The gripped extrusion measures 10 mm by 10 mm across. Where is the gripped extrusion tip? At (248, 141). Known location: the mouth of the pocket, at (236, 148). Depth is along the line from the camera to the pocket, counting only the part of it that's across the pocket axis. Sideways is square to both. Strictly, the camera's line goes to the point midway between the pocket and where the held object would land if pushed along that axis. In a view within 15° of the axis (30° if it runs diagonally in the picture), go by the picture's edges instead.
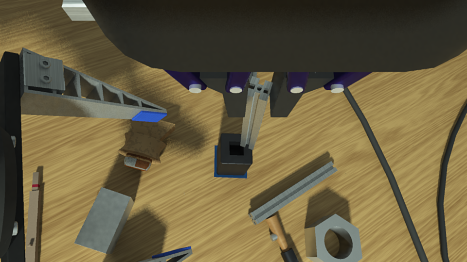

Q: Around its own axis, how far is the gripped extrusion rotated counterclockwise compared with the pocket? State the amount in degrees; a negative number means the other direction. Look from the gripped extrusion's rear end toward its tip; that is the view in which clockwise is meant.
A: -19.4
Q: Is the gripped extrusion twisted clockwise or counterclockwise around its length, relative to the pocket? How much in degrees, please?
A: Clockwise, 19.4°
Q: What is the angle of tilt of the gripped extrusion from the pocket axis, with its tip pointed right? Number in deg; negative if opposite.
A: 4.9
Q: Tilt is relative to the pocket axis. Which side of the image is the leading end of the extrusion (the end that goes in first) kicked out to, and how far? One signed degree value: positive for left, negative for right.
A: -4.9°
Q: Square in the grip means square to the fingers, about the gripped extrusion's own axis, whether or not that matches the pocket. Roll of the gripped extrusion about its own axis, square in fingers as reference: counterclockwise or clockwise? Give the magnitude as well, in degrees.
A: Clockwise, 19.4°
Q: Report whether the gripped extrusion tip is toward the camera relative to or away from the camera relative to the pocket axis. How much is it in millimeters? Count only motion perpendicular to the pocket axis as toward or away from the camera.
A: Away, 4.7 mm
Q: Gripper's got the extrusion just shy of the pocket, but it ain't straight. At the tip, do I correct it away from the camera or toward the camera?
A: Toward
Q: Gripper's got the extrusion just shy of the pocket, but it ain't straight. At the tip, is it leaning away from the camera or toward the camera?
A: Away
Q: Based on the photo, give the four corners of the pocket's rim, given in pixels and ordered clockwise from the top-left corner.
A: (229, 141), (243, 141), (243, 155), (229, 155)
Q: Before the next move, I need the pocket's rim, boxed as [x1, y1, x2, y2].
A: [229, 141, 243, 155]
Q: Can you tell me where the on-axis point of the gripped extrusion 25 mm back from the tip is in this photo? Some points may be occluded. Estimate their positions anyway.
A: (250, 131)
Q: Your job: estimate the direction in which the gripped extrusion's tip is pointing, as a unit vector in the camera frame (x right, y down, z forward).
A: [0.00, 0.31, 0.95]
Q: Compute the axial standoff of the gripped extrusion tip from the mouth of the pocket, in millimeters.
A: 11.9 mm
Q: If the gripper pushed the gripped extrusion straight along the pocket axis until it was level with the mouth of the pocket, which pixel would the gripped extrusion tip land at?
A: (246, 146)
